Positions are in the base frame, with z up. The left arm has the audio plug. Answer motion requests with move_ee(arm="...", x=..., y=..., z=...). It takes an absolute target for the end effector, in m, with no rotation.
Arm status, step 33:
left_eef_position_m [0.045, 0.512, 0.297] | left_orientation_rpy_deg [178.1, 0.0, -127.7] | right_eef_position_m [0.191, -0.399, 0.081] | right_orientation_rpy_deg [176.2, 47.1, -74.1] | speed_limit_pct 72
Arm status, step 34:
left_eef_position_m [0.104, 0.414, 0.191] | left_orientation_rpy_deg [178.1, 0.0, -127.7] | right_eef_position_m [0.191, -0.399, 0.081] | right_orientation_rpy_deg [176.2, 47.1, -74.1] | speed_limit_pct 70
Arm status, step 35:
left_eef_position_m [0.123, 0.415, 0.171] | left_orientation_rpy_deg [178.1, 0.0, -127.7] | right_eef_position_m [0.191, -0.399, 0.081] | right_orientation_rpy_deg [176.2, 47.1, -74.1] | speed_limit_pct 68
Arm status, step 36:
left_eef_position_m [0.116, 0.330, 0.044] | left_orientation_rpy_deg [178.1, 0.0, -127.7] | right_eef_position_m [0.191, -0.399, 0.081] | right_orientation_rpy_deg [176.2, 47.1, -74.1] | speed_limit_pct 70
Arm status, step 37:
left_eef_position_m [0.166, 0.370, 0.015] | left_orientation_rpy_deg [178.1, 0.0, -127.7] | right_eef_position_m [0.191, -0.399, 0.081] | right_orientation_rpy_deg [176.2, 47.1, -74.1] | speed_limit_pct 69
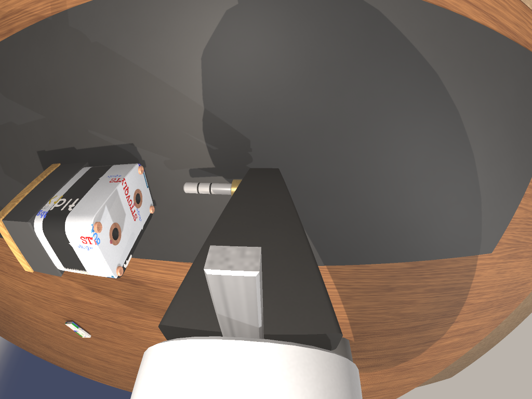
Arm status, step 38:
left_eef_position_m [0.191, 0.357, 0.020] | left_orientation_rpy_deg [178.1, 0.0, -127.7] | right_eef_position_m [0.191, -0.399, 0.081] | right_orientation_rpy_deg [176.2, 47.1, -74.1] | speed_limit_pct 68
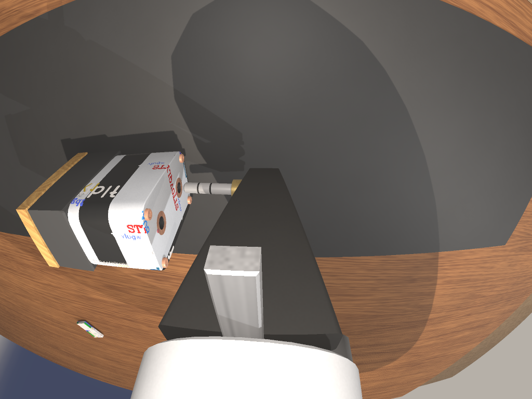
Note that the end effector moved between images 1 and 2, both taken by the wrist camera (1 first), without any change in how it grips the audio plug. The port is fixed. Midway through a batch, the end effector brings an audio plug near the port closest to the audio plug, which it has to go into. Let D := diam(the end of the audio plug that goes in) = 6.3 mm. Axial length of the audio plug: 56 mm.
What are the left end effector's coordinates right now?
[0.191, 0.357, 0.020]
